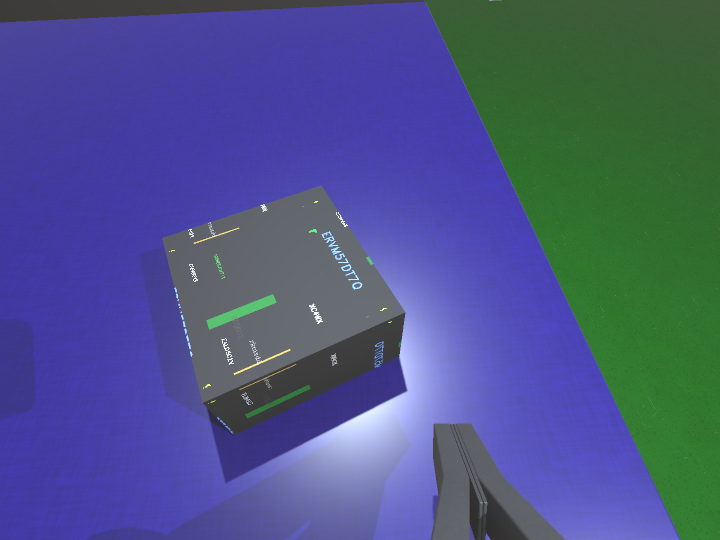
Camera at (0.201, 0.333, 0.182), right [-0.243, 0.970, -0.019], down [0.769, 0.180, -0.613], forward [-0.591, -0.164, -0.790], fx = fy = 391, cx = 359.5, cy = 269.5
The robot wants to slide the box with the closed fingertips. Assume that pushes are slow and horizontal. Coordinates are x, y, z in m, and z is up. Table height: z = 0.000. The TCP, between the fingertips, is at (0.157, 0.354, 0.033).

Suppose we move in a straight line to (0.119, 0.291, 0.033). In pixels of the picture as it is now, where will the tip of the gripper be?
(318, 316)

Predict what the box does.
It slides along with almost no turn.
